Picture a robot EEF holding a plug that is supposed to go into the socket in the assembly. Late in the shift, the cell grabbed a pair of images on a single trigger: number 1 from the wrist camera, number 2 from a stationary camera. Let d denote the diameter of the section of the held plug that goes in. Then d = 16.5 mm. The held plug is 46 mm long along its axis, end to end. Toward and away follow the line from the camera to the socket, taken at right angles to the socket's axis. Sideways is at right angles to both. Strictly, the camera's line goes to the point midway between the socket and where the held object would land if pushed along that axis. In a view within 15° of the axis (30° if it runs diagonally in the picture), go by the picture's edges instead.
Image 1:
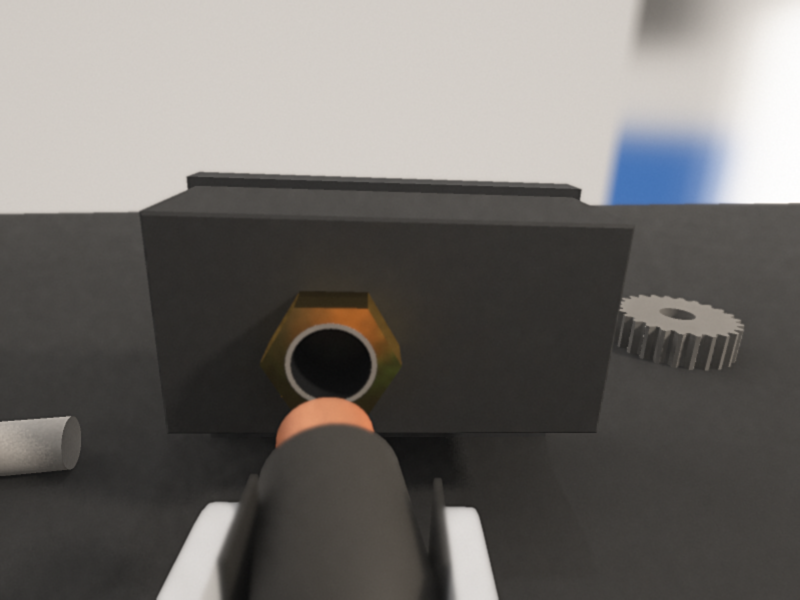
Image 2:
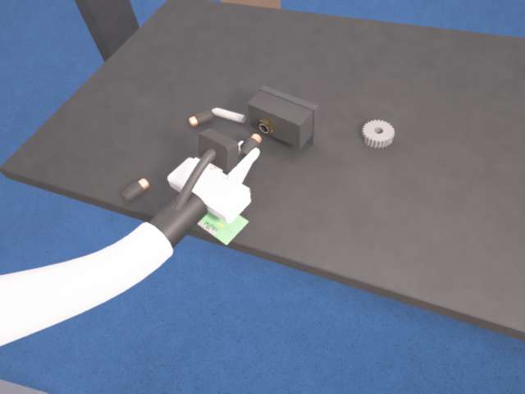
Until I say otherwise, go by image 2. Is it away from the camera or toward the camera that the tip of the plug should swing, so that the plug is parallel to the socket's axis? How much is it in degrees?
Toward, 4.7°

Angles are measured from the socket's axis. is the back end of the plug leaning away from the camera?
no

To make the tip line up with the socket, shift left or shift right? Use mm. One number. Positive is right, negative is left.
-2.0

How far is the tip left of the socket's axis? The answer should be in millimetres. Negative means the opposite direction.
-2.0

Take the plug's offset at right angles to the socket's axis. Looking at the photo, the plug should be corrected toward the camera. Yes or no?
Yes

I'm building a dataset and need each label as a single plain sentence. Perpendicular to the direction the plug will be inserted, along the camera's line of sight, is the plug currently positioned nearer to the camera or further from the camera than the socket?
It is positioned further from the camera.

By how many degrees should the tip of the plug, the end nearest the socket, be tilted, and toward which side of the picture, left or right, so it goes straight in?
6.8° to the right

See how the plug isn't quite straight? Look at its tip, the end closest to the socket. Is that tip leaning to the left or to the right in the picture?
Left
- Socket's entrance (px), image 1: (331, 365)
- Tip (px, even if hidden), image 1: (324, 432)
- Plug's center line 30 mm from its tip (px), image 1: (340, 567)
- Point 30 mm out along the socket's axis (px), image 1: (318, 453)
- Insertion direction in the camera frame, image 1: [-0.06, -0.33, 0.94]
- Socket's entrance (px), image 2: (264, 128)
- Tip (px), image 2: (257, 136)
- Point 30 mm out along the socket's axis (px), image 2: (253, 139)
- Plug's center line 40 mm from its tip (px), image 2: (246, 153)
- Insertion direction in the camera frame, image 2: [0.57, -0.69, 0.44]
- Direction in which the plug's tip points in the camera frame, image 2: [0.45, -0.74, 0.49]
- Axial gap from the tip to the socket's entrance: 19.2 mm
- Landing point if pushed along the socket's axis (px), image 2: (264, 129)
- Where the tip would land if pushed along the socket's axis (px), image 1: (331, 380)
